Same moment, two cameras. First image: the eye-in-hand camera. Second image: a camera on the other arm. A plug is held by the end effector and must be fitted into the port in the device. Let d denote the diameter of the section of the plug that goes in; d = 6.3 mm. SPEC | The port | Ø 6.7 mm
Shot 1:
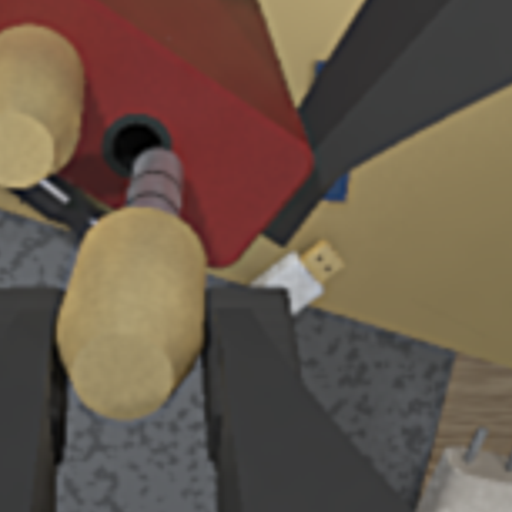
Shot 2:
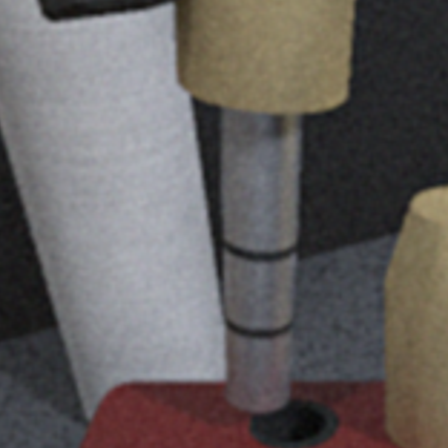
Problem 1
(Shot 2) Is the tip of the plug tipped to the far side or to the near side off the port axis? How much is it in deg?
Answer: Far side, 2 degrees
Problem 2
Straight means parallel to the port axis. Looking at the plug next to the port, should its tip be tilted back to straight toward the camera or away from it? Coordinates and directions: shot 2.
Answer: Its tip should be tilted back toward the camera.
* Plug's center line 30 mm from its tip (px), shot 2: (262, 84)
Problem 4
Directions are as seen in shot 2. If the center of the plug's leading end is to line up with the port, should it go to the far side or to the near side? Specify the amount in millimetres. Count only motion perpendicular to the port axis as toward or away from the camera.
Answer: Near side, 1 mm
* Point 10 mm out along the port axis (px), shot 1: (137, 179)
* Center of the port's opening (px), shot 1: (137, 147)
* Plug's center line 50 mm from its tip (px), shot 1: (125, 361)
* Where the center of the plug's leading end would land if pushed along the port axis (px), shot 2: (259, 424)
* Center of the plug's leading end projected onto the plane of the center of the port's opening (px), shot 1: (158, 162)
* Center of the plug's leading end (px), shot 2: (257, 401)
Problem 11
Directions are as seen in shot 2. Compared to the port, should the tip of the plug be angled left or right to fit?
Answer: Right.
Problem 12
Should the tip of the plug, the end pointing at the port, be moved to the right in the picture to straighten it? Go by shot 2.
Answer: Yes
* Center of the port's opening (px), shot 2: (294, 424)
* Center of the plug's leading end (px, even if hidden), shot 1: (159, 170)
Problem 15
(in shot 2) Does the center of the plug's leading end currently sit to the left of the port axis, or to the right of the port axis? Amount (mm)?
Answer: Left, 3 mm
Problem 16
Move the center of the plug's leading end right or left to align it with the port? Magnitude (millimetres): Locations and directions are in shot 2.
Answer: Right, 3 mm
